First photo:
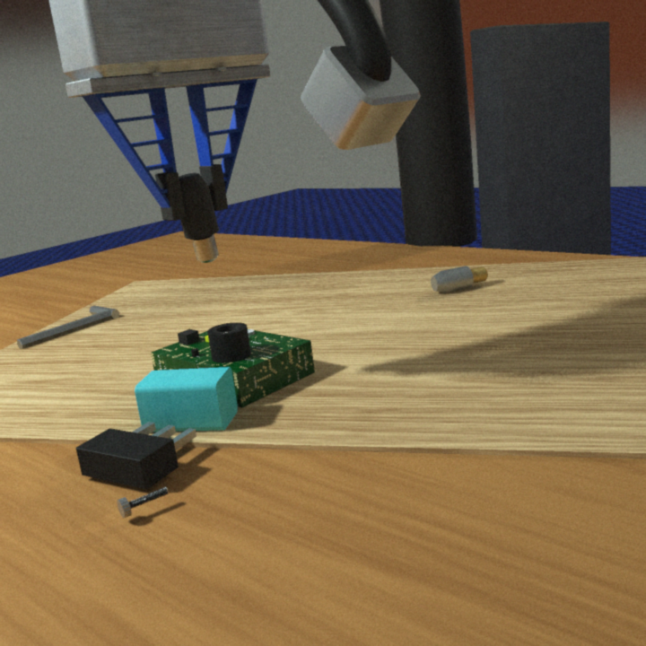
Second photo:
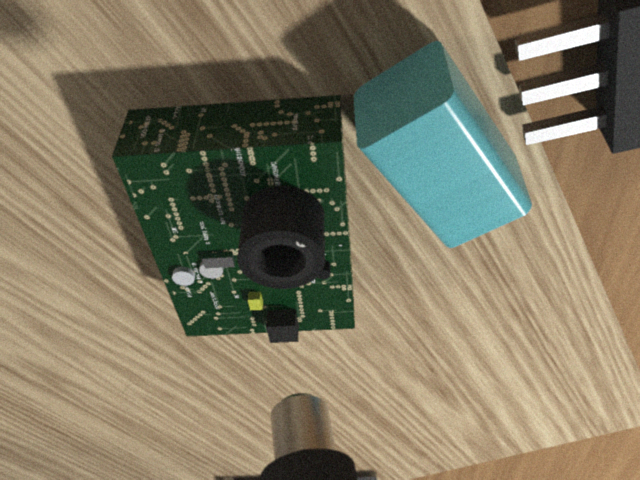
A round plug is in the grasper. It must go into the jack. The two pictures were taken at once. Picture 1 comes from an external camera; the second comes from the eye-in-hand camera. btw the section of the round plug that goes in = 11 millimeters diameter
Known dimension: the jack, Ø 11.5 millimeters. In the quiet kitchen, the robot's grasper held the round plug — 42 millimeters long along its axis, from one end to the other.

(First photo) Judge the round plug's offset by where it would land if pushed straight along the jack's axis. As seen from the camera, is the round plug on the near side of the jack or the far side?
near
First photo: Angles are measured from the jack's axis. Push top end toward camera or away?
away
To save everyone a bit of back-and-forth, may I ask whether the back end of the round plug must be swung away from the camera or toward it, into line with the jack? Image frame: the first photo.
Away
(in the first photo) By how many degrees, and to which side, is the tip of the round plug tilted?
4.5° to the right
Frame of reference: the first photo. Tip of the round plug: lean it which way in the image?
Left
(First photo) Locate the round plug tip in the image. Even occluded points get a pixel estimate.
(208, 259)
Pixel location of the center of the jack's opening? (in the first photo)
(227, 328)
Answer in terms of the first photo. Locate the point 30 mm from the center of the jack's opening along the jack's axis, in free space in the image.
(218, 271)
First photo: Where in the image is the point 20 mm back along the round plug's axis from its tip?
(198, 221)
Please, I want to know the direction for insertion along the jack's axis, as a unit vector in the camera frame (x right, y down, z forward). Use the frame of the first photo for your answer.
[0.11, 0.95, 0.29]
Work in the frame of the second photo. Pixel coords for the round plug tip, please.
(298, 404)
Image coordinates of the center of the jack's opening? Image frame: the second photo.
(281, 261)
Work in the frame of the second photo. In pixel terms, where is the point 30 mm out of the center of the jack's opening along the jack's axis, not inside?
(274, 374)
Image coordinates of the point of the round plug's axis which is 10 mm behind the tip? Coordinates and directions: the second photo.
(304, 452)
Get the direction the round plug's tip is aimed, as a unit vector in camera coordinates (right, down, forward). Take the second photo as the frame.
[-0.14, -0.67, 0.73]
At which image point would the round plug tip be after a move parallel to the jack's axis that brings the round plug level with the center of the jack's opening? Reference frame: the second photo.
(302, 259)
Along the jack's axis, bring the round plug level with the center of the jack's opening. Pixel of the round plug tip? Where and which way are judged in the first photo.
(220, 331)
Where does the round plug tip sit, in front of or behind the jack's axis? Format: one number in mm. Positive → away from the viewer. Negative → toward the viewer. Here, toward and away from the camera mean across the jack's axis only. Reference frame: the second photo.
-1.0
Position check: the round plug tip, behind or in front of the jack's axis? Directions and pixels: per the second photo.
In front
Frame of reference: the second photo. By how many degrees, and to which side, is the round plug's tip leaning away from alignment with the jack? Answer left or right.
7.9 degrees, left
